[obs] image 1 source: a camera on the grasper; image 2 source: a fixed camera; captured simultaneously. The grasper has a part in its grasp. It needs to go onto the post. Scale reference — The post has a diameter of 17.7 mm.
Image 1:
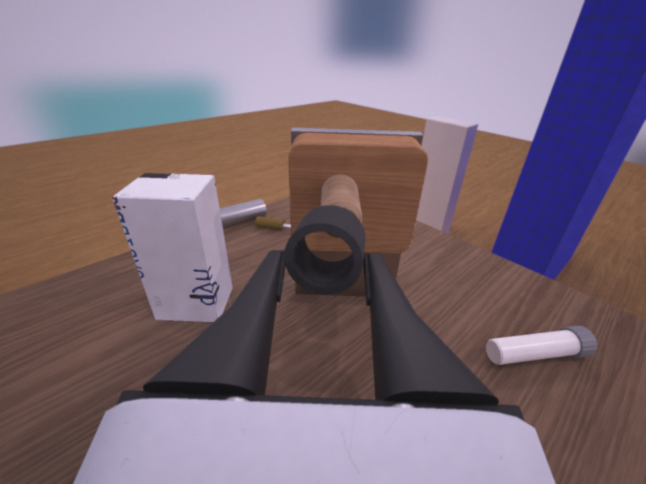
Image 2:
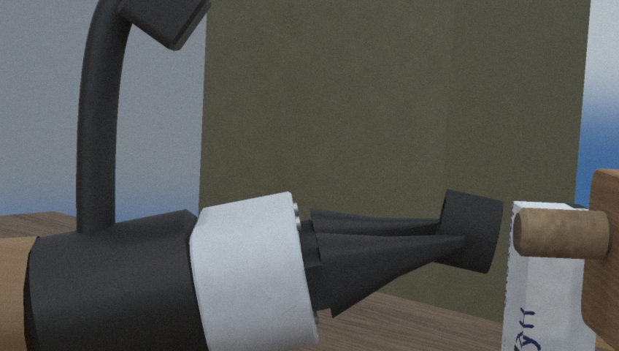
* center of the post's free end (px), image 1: (341, 222)
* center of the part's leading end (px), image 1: (331, 237)
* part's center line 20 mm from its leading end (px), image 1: (322, 260)
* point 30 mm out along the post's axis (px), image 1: (343, 266)
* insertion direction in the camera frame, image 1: [0.03, -0.54, 0.84]
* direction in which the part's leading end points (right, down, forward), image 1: [0.16, -0.40, 0.90]
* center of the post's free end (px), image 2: (517, 231)
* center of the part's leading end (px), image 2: (494, 237)
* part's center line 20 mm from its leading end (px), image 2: (440, 225)
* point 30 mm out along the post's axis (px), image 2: (434, 227)
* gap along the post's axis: 7 mm
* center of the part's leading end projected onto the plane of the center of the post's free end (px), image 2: (513, 238)
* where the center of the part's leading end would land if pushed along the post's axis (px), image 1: (331, 228)

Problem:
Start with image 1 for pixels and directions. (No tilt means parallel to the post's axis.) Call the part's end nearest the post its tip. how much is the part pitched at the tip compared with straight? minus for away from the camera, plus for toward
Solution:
-9°

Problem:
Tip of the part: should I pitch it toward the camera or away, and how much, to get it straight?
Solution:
Toward, 9°

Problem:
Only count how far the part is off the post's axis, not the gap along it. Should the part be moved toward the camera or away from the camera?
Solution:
toward the camera

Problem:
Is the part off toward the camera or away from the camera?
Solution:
away from the camera

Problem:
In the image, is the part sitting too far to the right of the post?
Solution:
No
